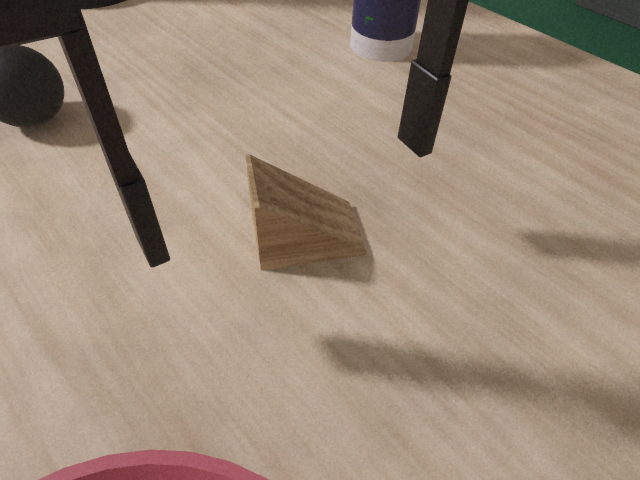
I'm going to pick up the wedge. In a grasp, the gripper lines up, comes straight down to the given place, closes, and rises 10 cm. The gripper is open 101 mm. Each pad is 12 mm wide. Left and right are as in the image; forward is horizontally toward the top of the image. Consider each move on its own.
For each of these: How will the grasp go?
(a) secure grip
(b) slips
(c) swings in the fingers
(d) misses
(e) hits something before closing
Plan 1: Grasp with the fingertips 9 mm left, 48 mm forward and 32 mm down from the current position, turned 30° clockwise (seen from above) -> d
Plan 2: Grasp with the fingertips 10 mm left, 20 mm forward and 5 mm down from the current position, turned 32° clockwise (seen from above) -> d
